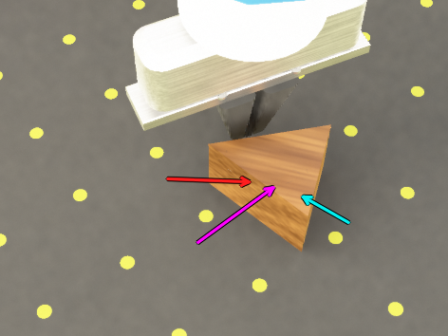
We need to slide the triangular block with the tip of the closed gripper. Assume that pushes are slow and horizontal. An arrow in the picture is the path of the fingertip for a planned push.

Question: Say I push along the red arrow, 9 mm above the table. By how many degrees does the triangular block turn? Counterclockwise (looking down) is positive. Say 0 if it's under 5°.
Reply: -32
